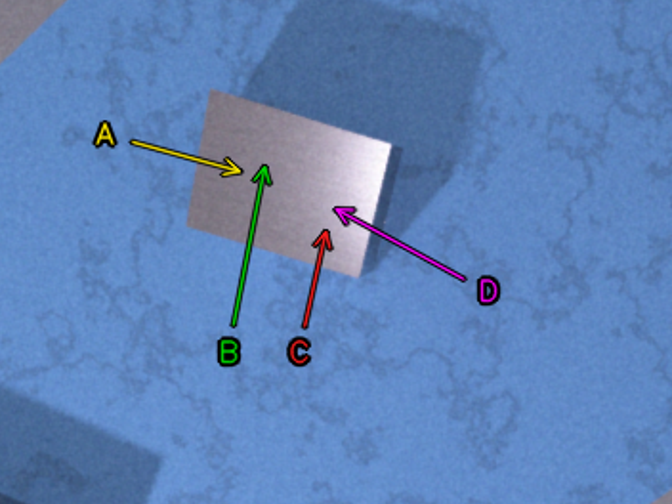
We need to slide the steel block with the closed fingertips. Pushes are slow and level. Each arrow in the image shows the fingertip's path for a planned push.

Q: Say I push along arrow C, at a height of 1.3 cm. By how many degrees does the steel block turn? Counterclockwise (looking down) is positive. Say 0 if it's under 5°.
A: 20
